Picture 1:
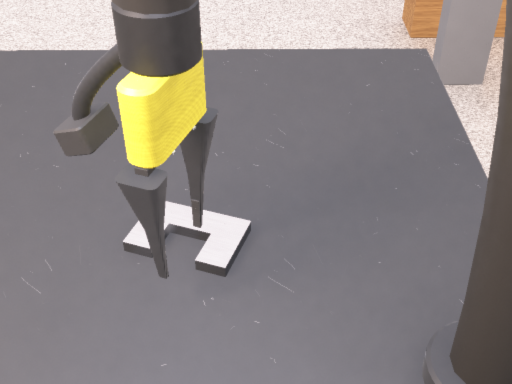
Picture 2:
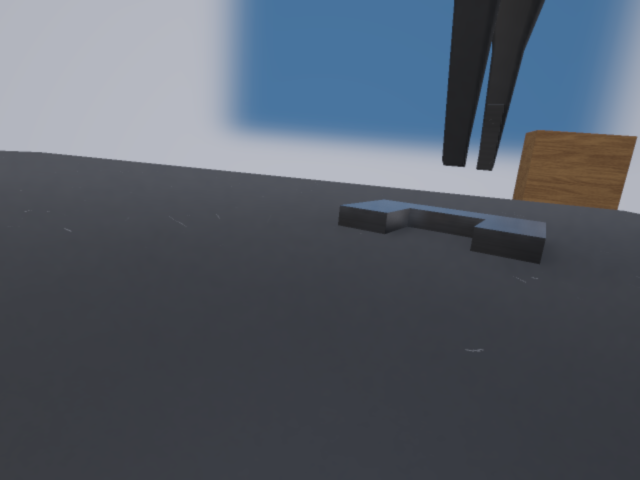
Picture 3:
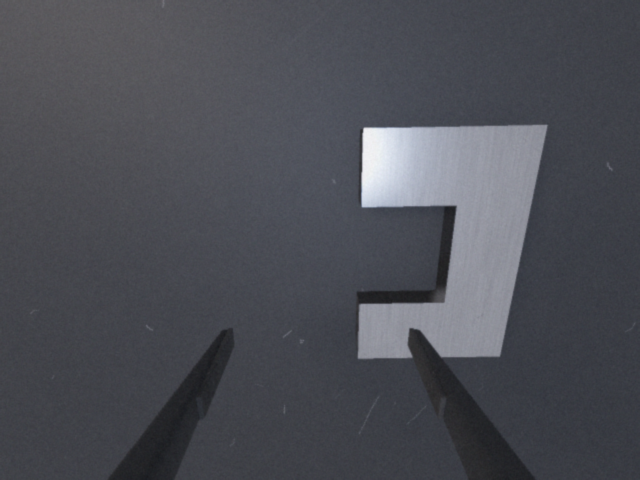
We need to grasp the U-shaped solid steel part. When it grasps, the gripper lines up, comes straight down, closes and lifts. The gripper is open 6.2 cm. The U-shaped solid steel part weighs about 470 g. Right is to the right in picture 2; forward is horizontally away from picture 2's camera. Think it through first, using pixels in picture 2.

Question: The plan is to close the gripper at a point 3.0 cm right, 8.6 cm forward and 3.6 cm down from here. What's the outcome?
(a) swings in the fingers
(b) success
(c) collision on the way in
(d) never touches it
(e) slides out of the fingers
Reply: Open fingertips: (441, 228) and (463, 219)
Their height above the table: 0.2 cm
Way in: a finger hits the U-shaped solid steel part at (438, 212).
Answer: c
